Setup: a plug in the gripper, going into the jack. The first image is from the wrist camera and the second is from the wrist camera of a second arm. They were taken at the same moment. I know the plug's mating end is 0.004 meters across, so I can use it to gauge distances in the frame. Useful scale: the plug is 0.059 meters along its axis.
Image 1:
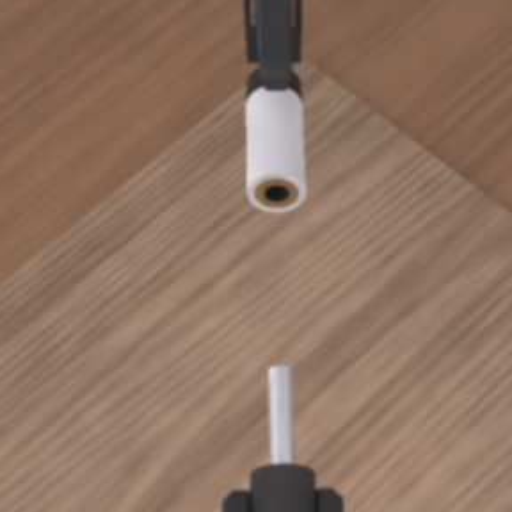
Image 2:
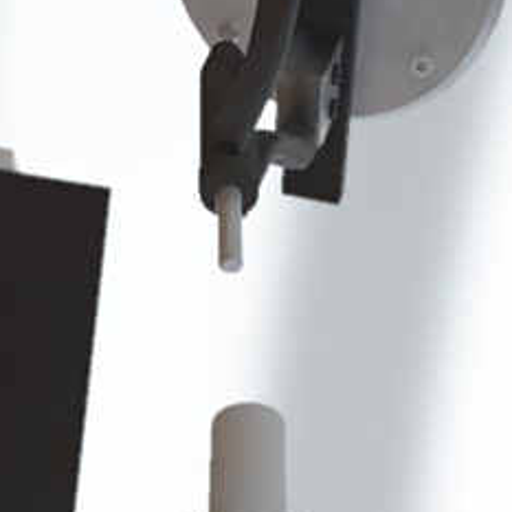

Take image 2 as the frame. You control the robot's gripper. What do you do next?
Move the plug 3 mm right. Then slide it straight in.
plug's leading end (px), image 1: [280, 367]
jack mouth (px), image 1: [276, 193]
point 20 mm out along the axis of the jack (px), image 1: [279, 293]
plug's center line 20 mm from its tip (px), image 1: [282, 486]
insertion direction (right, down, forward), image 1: [-0.04, -0.93, 0.37]
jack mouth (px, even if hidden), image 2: [248, 426]
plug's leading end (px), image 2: [230, 266]
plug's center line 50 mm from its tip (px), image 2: [226, 83]
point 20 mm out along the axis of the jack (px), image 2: [248, 322]
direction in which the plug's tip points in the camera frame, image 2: [0.05, 0.79, -0.61]
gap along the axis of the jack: 32 mm
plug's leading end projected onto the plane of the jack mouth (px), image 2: [227, 426]
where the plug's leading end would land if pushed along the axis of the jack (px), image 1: [276, 203]
